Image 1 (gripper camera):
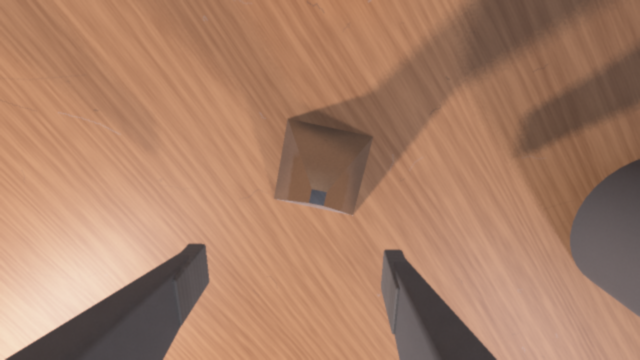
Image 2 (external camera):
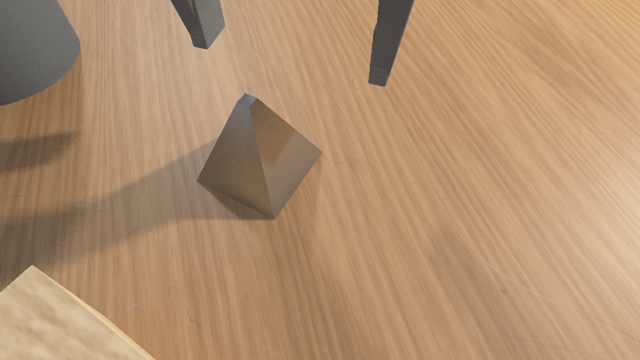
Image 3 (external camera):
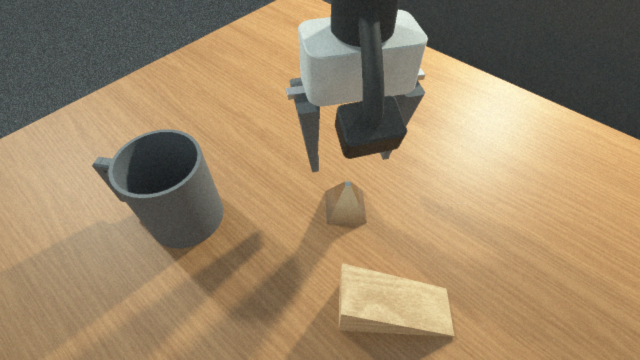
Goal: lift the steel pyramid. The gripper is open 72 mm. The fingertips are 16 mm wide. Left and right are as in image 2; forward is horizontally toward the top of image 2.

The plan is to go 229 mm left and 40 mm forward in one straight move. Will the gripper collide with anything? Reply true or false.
true
